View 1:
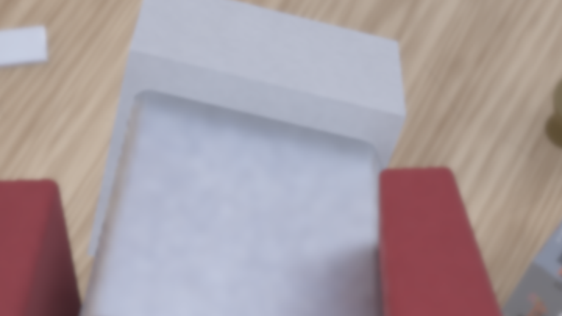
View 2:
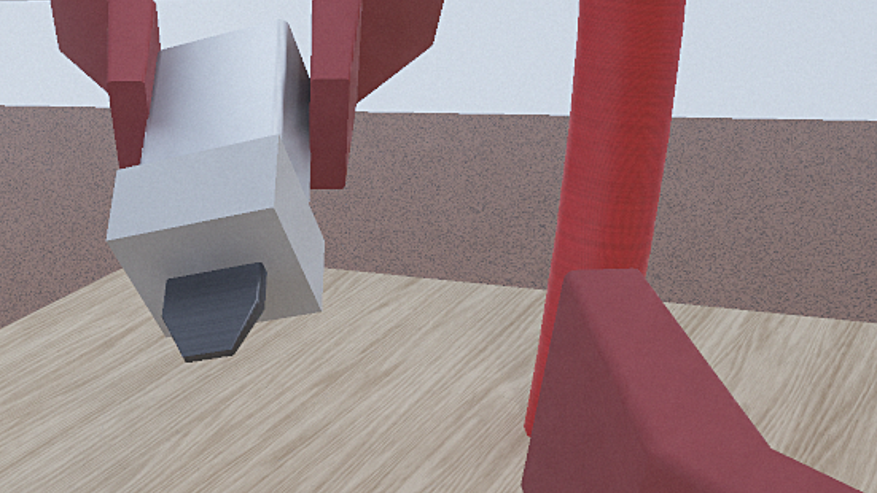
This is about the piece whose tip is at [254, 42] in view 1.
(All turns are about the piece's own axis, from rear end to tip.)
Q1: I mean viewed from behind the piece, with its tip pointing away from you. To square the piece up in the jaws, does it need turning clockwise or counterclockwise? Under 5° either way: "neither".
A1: Counterclockwise
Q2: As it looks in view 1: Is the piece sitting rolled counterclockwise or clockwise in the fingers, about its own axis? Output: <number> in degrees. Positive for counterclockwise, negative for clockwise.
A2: -17
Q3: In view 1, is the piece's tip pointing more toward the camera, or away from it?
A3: Away
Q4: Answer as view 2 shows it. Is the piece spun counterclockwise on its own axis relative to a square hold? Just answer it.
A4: Yes
